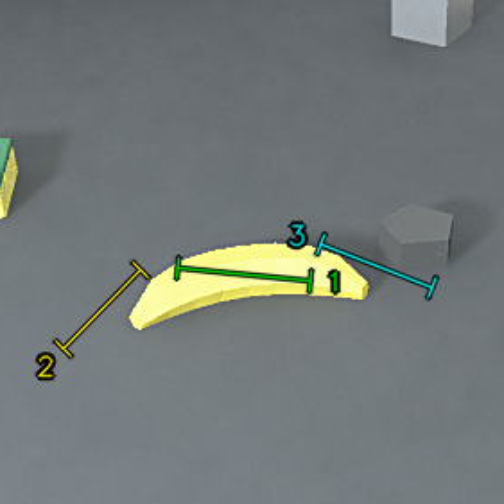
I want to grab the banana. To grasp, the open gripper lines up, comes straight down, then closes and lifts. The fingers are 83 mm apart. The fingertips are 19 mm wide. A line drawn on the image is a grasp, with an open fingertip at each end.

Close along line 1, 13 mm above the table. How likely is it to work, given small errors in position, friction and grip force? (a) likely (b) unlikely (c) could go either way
b
